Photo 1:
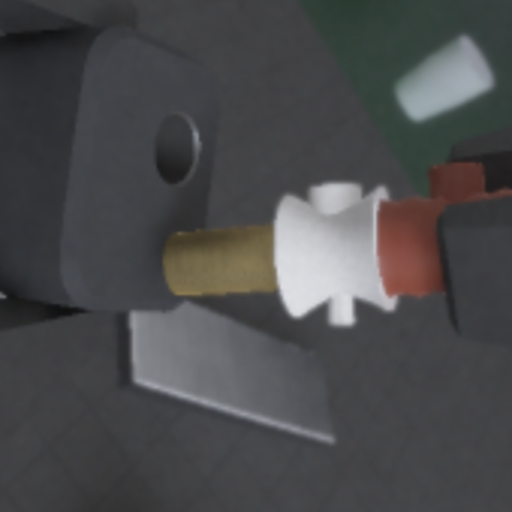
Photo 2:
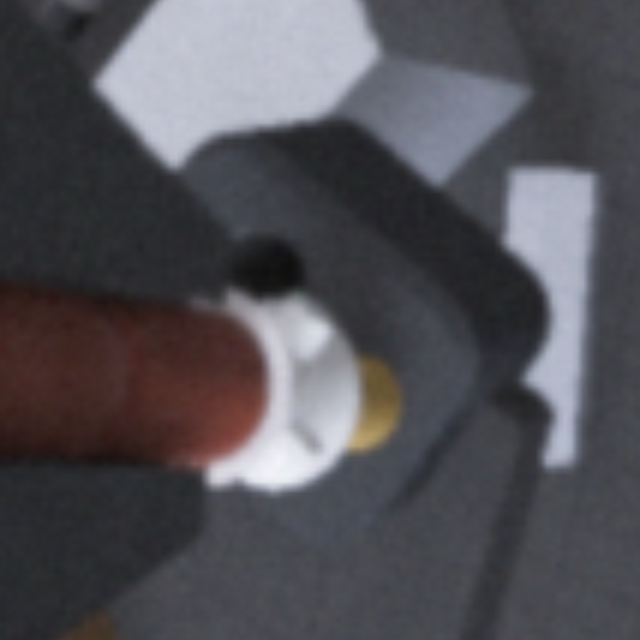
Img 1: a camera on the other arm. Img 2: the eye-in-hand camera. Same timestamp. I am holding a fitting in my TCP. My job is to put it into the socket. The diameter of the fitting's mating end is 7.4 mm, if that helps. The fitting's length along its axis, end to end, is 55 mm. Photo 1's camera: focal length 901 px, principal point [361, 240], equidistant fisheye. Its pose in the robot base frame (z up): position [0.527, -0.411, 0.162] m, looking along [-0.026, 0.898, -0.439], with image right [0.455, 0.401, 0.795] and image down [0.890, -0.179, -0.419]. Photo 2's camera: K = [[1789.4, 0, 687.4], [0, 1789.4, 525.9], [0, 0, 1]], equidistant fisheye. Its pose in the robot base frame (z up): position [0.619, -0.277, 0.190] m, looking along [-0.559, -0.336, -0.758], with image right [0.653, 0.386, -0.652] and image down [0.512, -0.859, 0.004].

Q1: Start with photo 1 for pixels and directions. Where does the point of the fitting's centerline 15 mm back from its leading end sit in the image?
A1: [298, 255]
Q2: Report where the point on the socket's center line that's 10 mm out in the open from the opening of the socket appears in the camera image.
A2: [248, 152]
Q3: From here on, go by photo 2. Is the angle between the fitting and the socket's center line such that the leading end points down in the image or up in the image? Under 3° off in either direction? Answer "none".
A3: Down
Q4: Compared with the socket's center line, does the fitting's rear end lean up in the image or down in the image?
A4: Up
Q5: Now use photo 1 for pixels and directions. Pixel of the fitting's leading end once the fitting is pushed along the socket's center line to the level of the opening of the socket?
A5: [158, 262]
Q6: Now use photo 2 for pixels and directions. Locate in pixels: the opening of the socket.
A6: [259, 280]
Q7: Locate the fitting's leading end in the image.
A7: [360, 402]
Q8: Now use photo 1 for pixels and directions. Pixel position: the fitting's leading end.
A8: [175, 264]
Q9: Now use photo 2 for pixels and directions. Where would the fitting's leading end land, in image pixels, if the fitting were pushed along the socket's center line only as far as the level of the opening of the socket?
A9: [373, 395]
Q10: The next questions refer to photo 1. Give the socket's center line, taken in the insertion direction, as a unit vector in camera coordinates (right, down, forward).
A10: [-0.91, -0.08, 0.41]
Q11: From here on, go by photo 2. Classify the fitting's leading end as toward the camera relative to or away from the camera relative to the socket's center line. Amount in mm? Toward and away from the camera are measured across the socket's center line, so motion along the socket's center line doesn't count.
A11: 5.9 mm toward
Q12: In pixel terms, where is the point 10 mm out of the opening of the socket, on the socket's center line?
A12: [200, 300]
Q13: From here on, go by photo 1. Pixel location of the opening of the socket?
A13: [177, 149]
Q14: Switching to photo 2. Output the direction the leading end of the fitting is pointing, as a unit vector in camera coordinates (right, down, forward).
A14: [0.26, -0.02, 0.97]
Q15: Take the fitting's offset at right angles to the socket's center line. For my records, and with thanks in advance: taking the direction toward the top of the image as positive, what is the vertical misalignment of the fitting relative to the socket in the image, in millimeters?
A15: -12.4 mm
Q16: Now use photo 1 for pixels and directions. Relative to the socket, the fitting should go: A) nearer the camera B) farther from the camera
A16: B
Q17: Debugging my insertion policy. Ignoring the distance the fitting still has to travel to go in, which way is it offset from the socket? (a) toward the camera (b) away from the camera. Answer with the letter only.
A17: a
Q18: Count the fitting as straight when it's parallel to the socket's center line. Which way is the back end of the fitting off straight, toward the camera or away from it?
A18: Away from the camera, by 11.6°.
